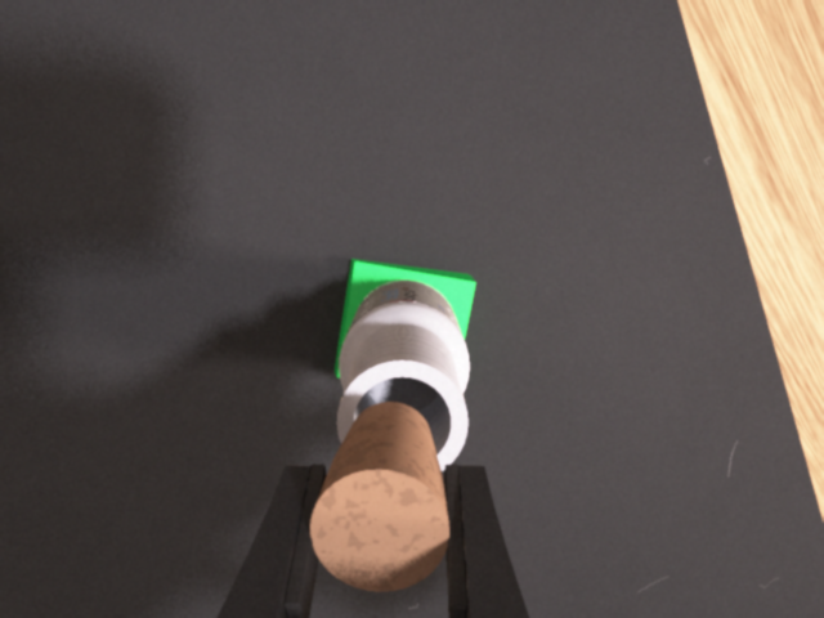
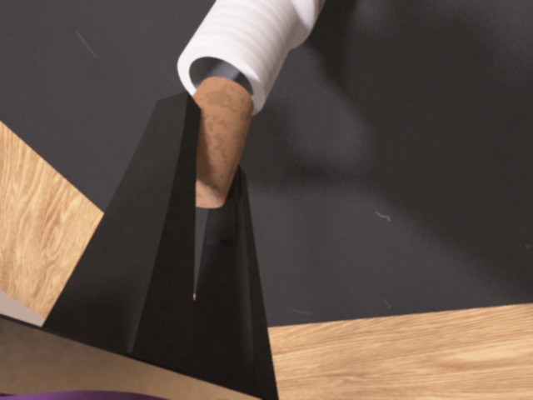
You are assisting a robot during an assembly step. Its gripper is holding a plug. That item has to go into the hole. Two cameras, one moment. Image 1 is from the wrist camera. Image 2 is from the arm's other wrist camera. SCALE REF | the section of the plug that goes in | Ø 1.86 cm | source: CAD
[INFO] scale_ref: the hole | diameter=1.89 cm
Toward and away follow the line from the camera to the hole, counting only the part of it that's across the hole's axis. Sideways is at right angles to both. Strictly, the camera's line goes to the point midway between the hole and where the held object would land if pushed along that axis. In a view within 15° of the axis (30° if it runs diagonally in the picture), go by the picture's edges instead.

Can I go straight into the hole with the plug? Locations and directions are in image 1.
No. Swing the plug's rear end 2° toward the camera, pivoting on its tip. Move the plug 0.0021 m right and 0.0022 m toward the camera. Then push it straight in.
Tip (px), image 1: (390, 439)
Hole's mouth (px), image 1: (402, 423)
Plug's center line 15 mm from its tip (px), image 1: (385, 482)
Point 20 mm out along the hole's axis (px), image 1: (400, 473)
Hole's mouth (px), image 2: (221, 85)
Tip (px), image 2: (226, 99)
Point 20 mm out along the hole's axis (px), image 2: (189, 142)
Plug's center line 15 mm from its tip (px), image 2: (206, 142)
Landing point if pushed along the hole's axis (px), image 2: (230, 91)
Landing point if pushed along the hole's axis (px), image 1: (390, 433)
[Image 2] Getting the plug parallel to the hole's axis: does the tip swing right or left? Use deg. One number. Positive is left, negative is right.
-2
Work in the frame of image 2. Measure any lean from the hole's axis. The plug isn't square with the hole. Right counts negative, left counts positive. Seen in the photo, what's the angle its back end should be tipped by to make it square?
2°
